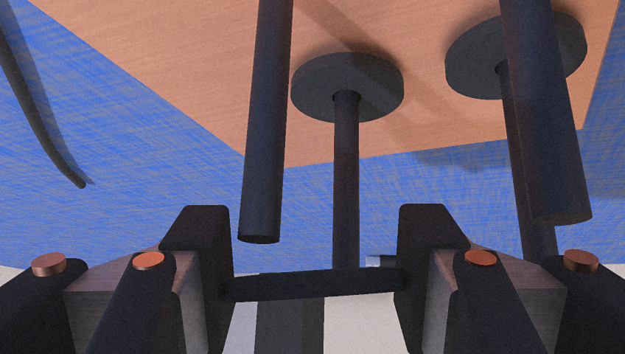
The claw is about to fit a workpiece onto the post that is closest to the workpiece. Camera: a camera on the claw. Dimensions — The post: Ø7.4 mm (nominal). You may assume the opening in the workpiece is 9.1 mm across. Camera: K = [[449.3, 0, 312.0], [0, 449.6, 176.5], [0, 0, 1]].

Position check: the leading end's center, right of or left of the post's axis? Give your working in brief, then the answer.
Leading end at (313, 273), post at (258, 239)
Gap along the axis ≈ 3.7 mm
Pushed straight on, it lands at (314, 255)
Its miss has a component of 56.2 px right
Scale that way ≈ 5.31 px/mm
Offset = 56.2 / 5.31 = 10.6 mm
So: Right

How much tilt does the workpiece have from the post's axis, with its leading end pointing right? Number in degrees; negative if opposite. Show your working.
Leading end at (313, 273)
10 mm back along its center line: (317, 326)
If it were straight, that would be at (312, 326)
The difference has a component of 5.3 px right
At about 5.2 px/mm, that's 5.3 / 5.2 = 1.0 mm
Its tail end leans asin(1.0 / 10) = 6° that way, so its leading end points left
So: -6

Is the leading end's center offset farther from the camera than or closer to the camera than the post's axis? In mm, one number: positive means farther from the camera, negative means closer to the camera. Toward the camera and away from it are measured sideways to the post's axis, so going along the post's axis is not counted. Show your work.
Leading end at (313, 273), post at (258, 239)
Gap along the axis ≈ 3.7 mm
Pushed straight on, it lands at (314, 255)
Its miss has a component of 13.0 px farther from the camera
Scale that way ≈ 1.08 px/mm
Offset = 13.0 / 1.08 = 12.0 mm
So: 12.0

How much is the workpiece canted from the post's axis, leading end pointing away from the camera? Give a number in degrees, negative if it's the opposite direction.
-6

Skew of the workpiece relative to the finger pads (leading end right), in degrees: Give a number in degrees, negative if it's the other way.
-3
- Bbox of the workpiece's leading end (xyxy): [224, 266, 402, 280]
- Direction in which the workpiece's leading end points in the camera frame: [-0.06, -0.97, 0.24]
